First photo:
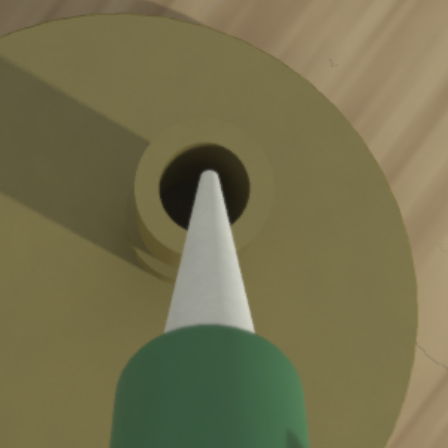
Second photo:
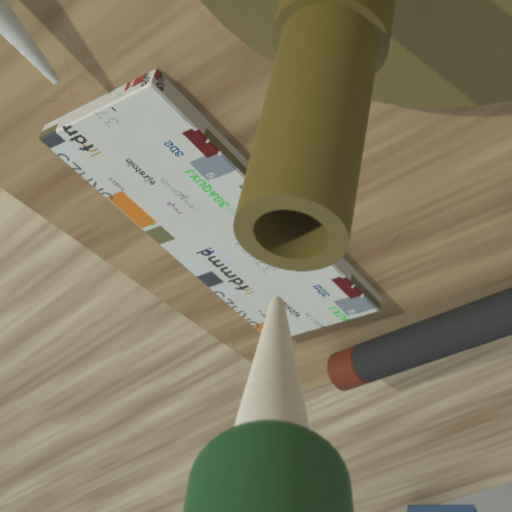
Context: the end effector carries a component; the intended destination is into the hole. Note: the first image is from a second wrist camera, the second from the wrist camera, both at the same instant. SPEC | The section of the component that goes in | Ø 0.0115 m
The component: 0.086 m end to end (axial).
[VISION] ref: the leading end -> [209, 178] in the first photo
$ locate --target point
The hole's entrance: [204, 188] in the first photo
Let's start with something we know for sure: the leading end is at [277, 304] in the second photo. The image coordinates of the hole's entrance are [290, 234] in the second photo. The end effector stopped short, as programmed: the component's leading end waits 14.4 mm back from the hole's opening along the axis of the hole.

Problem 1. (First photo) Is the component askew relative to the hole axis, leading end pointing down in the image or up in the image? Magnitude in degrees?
up, 31°
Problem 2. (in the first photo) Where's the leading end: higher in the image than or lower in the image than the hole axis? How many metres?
lower, 0.0002 m
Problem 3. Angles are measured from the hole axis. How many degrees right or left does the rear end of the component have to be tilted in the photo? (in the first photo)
3° right.
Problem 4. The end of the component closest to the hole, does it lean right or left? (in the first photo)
It leans right.
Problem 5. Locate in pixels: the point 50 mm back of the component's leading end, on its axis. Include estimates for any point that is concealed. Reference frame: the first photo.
[209, 401]
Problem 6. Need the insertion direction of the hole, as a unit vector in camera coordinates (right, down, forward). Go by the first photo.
[-0.05, -0.02, 1.00]
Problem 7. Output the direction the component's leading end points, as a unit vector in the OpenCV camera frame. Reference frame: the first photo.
[0.00, -0.54, 0.84]
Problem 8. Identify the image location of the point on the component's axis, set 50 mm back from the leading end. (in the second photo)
[269, 490]
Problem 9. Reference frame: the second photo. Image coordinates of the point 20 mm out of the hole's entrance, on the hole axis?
[270, 333]
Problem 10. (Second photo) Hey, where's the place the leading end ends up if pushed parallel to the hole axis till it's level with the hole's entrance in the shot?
[291, 234]
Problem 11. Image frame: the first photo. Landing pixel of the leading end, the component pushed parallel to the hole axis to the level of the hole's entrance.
[204, 189]
